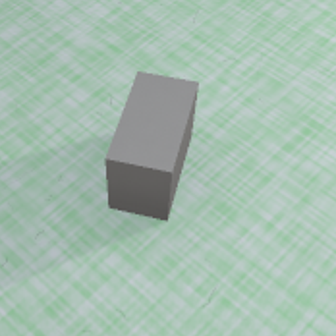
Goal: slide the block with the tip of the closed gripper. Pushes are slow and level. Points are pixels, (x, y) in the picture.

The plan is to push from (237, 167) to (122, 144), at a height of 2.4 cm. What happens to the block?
It slides, and turns clockwise by about 45° (seen from above).
